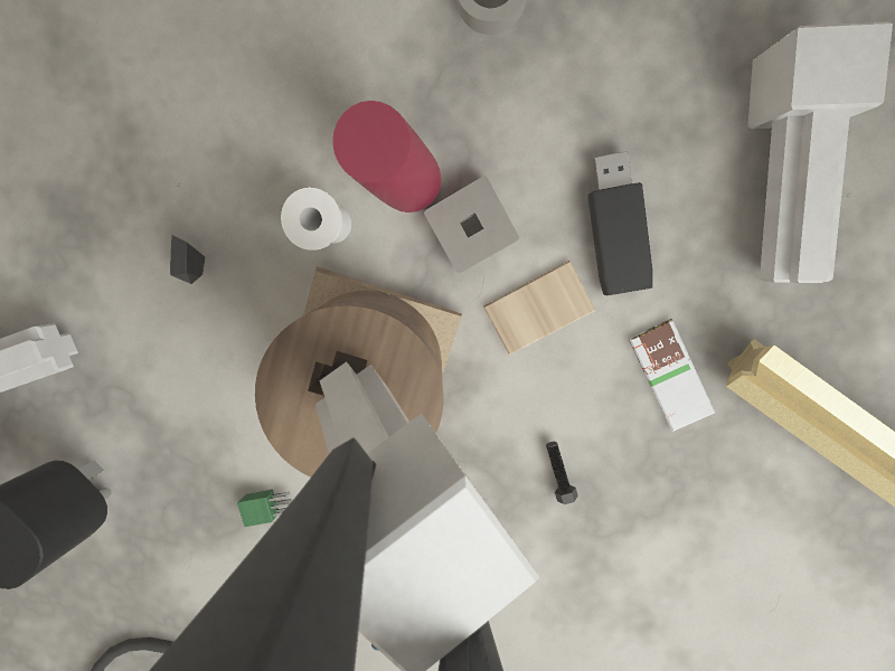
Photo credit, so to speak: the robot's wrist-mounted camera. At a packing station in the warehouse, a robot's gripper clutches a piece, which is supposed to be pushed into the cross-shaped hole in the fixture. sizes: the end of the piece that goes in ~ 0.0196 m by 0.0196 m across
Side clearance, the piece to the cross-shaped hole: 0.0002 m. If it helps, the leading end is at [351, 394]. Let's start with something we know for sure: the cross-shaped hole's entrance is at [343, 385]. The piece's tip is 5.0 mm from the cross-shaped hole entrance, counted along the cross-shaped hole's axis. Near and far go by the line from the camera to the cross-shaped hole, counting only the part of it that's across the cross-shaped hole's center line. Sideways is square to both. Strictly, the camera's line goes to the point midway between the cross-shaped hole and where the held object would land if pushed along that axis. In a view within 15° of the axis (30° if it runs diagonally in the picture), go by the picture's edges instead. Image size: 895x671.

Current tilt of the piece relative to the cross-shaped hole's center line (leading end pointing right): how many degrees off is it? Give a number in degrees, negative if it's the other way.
-19
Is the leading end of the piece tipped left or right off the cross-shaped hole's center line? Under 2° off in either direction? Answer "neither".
Left
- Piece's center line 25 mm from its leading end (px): [368, 432]
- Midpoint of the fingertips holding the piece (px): [413, 530]
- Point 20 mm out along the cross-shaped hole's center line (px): [330, 406]
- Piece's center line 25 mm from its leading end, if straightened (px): [335, 423]
